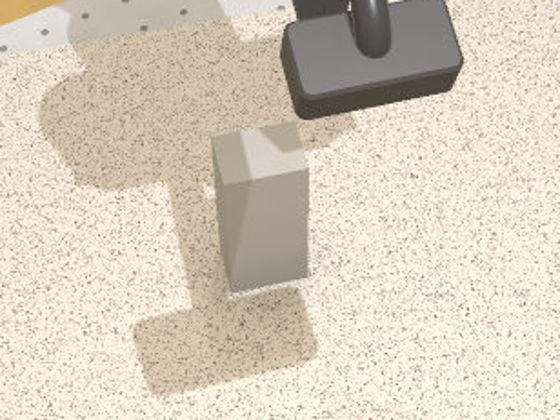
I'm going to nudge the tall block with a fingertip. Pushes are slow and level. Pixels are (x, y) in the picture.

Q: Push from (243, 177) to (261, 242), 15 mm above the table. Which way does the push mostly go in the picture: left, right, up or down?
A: down

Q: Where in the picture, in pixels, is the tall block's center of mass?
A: (261, 210)

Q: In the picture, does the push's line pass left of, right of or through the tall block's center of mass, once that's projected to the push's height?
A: Through it

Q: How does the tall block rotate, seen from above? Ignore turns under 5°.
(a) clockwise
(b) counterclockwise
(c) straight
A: c
